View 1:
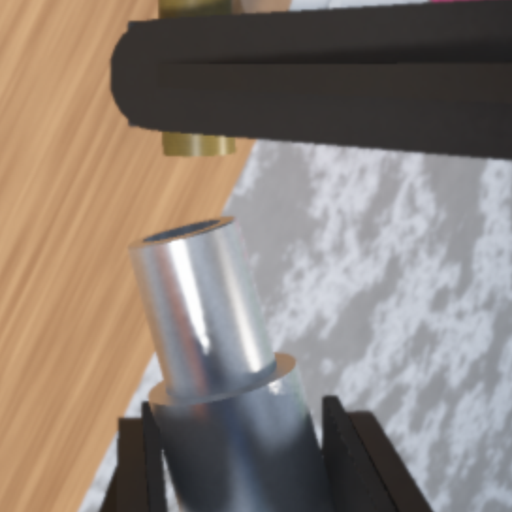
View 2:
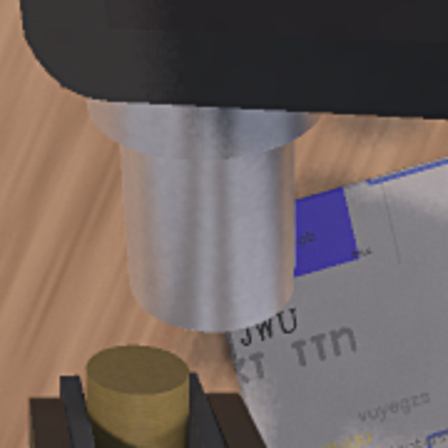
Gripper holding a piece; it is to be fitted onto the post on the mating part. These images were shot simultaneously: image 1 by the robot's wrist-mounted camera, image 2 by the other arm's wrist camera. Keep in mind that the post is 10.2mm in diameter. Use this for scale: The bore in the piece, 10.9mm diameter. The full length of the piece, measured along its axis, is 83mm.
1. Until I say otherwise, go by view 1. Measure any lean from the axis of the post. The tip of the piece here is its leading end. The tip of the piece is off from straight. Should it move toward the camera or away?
toward
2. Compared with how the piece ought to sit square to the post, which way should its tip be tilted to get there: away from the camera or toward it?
Toward it
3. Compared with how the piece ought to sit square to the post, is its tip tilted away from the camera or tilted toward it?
Away from the camera
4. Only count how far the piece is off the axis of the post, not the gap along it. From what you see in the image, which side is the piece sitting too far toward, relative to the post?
The left
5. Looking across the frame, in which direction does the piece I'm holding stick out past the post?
To the left.
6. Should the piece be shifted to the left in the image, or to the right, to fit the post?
It should be shifted to the right.
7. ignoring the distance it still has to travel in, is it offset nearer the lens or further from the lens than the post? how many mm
nearer the lens, 6.4 mm
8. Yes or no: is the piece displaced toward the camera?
Yes
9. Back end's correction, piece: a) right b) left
b
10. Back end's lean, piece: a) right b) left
a
